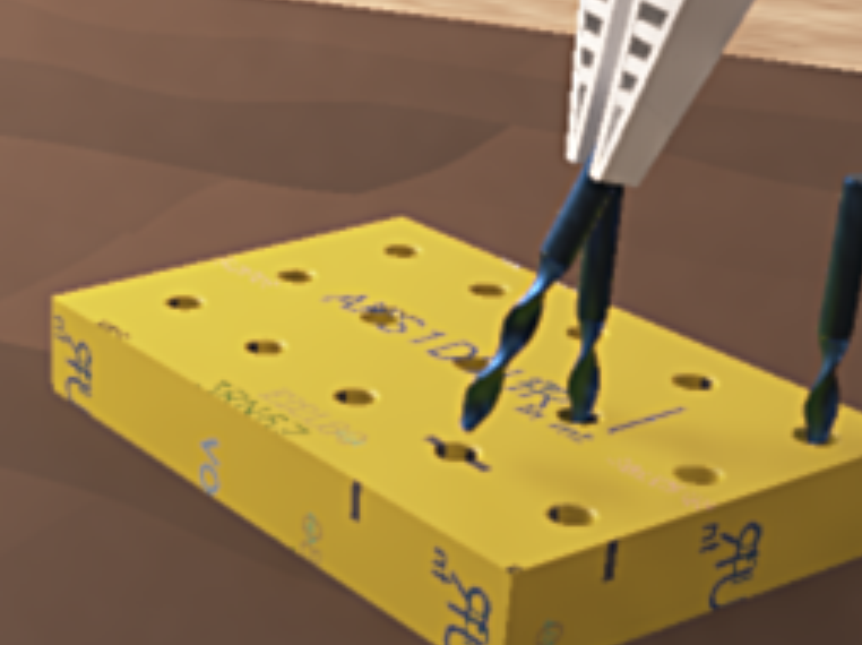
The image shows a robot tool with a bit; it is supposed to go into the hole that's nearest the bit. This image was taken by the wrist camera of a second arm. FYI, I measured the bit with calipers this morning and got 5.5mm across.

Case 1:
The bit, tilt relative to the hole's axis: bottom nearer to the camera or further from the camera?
further

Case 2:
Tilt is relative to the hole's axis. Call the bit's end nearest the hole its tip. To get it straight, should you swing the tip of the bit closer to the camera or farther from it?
closer

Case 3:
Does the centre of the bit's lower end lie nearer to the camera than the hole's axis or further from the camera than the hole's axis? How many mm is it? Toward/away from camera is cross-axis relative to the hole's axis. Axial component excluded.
0 mm

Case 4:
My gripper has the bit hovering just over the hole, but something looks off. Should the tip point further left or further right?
Further right.

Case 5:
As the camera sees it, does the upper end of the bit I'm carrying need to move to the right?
No

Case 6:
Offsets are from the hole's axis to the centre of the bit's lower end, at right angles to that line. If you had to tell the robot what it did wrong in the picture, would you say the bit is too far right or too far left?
I'd say it's too far right.
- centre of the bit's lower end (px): [466, 424]
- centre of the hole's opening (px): [456, 451]
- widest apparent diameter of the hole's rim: 45 px
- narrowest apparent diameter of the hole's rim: 19 px
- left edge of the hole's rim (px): [434, 450]
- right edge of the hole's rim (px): [479, 453]
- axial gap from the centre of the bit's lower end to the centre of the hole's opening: 5 mm
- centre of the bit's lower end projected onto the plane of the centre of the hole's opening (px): [464, 452]
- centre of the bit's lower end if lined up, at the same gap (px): [459, 423]
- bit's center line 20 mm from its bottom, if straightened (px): [477, 305]
